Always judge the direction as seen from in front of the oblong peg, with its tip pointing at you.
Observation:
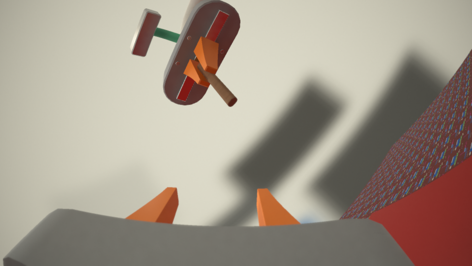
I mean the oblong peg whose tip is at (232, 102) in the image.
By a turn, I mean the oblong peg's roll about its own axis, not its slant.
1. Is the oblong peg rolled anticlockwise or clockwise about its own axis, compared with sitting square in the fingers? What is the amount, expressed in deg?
18.5° clockwise
